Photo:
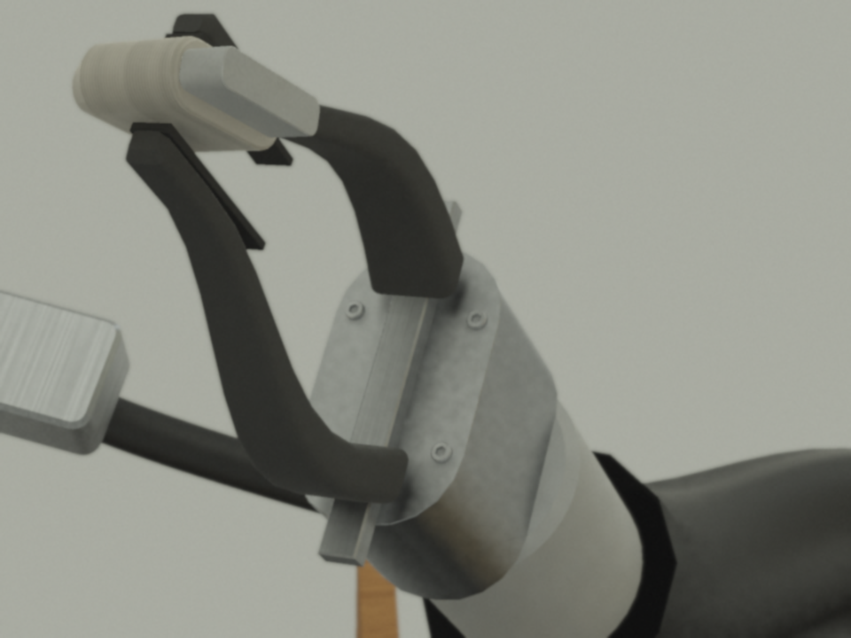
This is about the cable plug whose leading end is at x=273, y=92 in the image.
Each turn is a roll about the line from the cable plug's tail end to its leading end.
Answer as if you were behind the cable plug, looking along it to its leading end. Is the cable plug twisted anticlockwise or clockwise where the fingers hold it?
Clockwise

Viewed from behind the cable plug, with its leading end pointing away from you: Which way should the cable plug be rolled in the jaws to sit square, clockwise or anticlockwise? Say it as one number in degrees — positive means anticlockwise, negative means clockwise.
15

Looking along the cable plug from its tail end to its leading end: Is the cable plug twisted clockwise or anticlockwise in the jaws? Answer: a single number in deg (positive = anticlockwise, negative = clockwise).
-15

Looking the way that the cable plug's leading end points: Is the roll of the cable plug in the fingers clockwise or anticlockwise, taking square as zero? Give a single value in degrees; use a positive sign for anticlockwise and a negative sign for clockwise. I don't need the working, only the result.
-15
